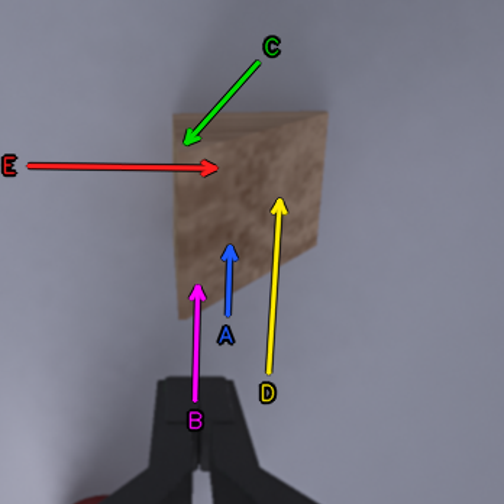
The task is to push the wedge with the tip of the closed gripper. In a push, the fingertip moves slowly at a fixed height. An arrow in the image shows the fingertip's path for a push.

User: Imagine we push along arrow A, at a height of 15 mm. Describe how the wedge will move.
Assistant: It slides along with almost no turn.
